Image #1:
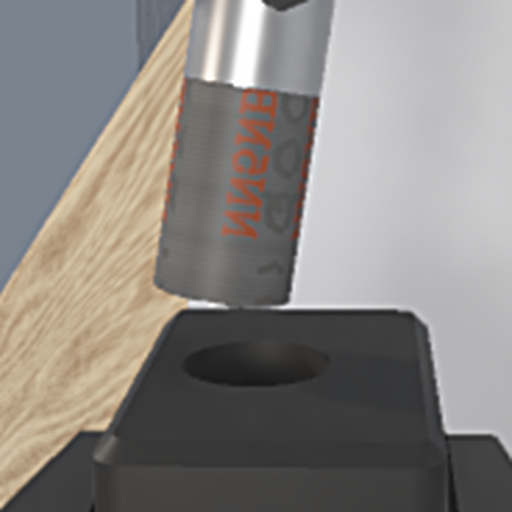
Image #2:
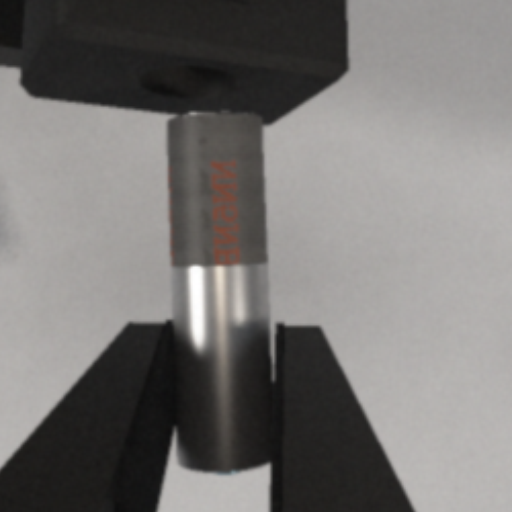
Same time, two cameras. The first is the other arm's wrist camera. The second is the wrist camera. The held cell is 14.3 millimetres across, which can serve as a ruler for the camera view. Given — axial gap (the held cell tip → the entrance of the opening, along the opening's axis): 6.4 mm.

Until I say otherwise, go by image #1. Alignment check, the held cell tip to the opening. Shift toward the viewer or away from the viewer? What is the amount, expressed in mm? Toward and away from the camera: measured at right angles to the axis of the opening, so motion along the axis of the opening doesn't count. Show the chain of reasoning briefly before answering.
Image #1: tip at [221, 294], opening at [256, 362]
Image #2: tip at [214, 117], opening at [189, 83]
Let g be the gap along the axis, d the offset away from image #1's camera, and s the offset to the right in image #1
s ≈ -3.6 mm
In image #1 it looks 7.0 mm out along the axis: 0.95 g + 0.31 d = 7.0
In image #2 it looks 3.8 mm across the axis (right is positive): 0.97 d - 0.22 s = 3.8
Solving: g = 6.4 mm, d = 3.1 mm
So: 3.1 mm toward
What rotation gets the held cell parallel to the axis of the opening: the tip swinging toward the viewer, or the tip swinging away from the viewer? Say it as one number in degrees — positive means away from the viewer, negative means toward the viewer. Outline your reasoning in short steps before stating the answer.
If it were straight, the held cell would be seen about 75° from end-on
It's seen about 80° from end-on
Its back end leans 80 - 75 = 5° away from the viewer, so its tip points toward the viewer
So: 5
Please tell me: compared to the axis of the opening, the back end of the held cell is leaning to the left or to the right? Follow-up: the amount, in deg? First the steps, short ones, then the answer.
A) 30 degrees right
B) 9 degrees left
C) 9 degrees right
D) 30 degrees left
Tip at [221, 294]
20 mm back along its center line: [249, 103]
If it were straight, that would be at [219, 102]
The difference has a component of 30.5 px to the right
At about 9.84 px/mm, that's 30.5 / 9.84 = 3.1 mm
Its back end leans asin(3.1 / 20) = 9° that way, so its tip points to the left
So: C
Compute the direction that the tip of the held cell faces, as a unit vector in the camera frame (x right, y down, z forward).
[-0.15, 0.99, 0.05]
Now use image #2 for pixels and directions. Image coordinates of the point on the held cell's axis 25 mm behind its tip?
[220, 286]
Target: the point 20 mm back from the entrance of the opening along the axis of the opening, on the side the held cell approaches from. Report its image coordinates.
[186, 210]
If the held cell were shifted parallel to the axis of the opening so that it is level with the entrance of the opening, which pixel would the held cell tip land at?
[214, 77]
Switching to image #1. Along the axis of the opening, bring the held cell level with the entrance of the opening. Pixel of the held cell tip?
[221, 354]
